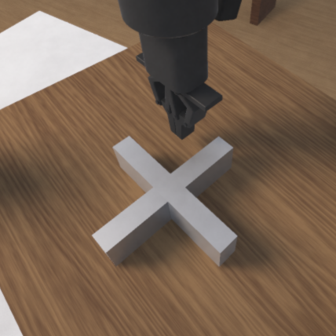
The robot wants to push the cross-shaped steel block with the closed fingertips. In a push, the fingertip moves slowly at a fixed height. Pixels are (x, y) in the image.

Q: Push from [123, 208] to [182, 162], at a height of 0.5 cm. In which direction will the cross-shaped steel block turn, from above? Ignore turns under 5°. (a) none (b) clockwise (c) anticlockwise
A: b
